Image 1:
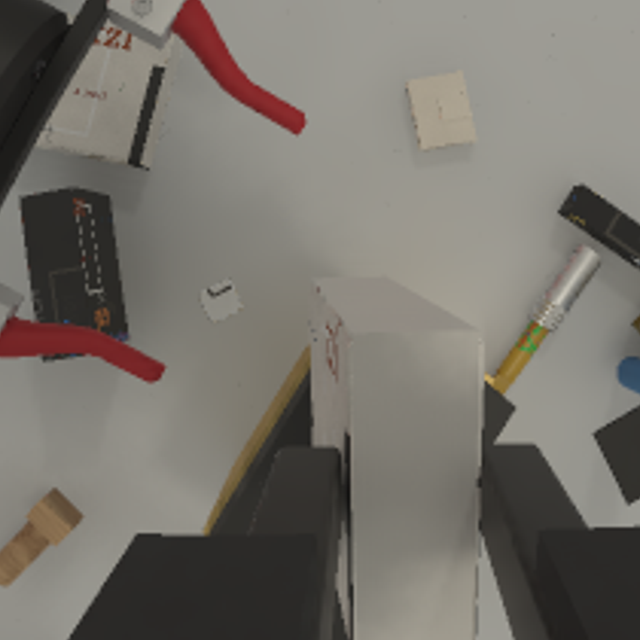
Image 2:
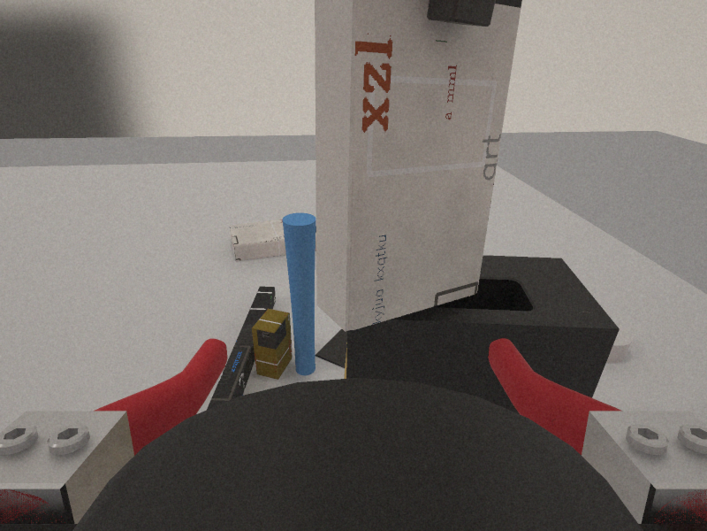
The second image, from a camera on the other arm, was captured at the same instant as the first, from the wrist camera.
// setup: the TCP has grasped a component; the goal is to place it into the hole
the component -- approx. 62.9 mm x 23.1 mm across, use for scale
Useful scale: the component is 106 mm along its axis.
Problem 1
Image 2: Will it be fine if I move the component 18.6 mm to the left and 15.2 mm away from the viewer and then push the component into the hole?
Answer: No. That move goes the wrong way. Tilt the component's rear end 6° toward the viewer, pivoting on its tip. Turn it 33° clockwise, as seen from its rear end. Move the component 18.6 mm to the right and 15.2 mm away from the viewer. Then push it straight in.
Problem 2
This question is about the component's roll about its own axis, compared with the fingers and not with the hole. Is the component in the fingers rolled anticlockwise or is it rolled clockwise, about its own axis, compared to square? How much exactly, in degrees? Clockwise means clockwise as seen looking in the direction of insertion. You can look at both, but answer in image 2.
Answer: 0°
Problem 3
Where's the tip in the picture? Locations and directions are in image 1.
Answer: [351, 385]
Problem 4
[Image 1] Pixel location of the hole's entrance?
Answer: [347, 464]
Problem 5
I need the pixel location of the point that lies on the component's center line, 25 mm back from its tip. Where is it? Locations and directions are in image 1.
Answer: [361, 405]
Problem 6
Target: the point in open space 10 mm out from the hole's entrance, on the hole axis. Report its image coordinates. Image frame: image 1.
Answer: [347, 472]
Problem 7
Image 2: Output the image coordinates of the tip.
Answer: [401, 298]
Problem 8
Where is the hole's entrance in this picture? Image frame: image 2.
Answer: [449, 290]
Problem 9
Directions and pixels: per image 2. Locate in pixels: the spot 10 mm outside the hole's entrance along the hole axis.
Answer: [452, 269]
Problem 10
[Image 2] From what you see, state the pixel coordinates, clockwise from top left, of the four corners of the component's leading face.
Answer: [315, 304], [442, 272], [480, 293], [346, 332]
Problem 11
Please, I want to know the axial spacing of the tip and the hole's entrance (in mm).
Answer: 2.8 mm
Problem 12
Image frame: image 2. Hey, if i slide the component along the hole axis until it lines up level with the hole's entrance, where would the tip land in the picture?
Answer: [400, 304]
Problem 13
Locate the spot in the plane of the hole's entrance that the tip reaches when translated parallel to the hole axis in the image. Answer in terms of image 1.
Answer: [350, 384]
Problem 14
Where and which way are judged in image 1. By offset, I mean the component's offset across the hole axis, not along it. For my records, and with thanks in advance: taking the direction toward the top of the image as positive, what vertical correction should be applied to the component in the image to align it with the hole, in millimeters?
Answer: -24.0 mm
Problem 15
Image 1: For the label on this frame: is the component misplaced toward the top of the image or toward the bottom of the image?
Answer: Top
